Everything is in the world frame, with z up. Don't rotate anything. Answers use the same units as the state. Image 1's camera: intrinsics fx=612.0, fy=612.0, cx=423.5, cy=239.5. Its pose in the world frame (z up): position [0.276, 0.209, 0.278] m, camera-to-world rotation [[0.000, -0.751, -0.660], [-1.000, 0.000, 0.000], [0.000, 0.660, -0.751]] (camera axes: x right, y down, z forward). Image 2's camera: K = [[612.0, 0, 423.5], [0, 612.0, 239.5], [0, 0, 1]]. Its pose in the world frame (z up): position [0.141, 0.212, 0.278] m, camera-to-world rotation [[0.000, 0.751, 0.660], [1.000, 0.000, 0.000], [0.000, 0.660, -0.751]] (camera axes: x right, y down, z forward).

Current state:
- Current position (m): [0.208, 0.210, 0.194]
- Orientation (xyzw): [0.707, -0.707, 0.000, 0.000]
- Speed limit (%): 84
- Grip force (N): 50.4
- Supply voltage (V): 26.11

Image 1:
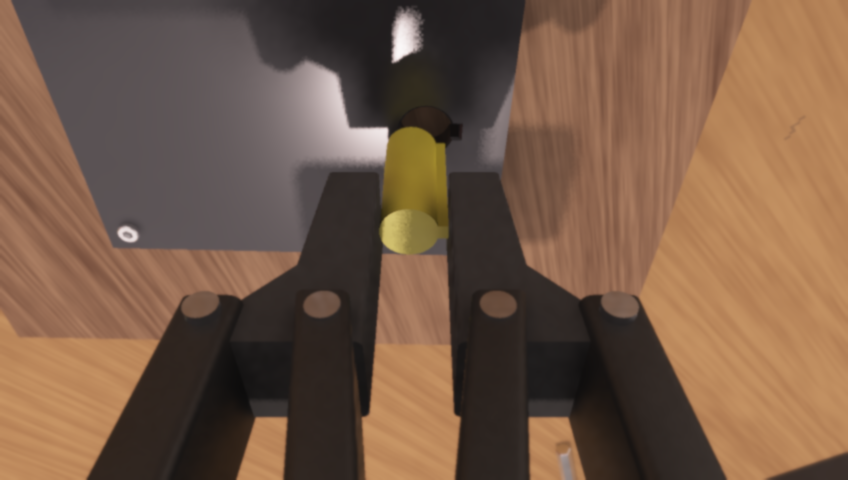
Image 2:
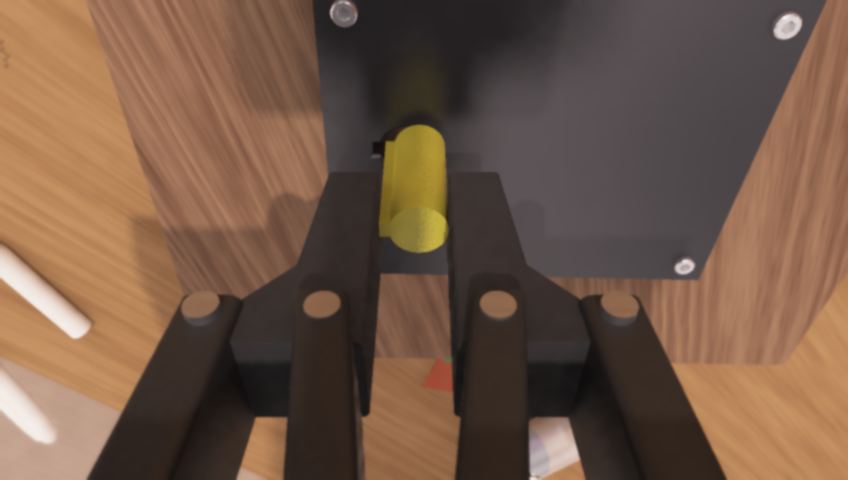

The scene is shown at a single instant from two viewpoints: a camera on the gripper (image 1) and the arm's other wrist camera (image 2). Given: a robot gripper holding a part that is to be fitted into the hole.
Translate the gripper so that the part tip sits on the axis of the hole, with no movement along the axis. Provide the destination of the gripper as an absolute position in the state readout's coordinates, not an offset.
[0.211, 0.207, 0.194]
